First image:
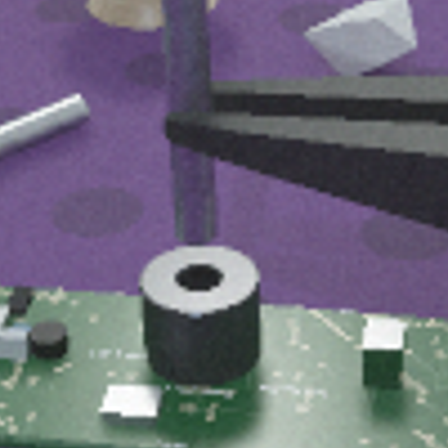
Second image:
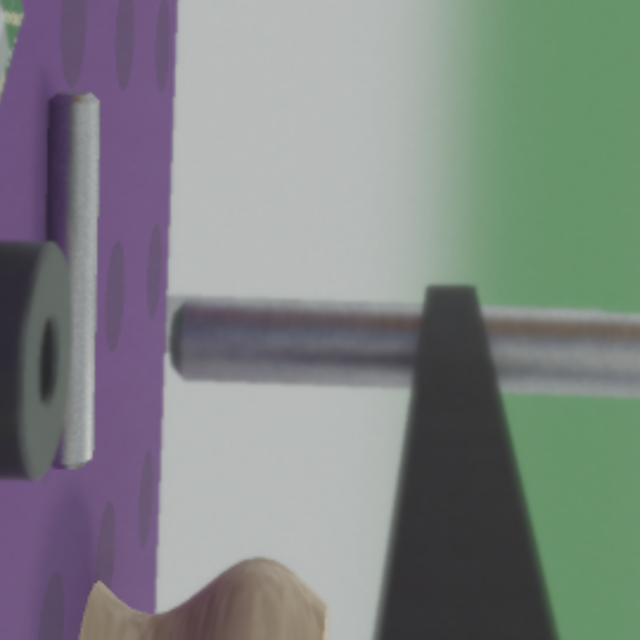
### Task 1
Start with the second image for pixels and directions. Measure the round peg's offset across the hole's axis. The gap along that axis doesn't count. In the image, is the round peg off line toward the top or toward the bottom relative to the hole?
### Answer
Toward the top

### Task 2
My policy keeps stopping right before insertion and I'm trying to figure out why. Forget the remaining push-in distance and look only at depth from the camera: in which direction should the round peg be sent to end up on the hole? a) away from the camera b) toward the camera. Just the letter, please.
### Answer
a

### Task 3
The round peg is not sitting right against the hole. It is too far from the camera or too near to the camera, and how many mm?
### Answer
Too near to the camera, by 4.9 mm.

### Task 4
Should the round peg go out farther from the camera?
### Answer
Yes
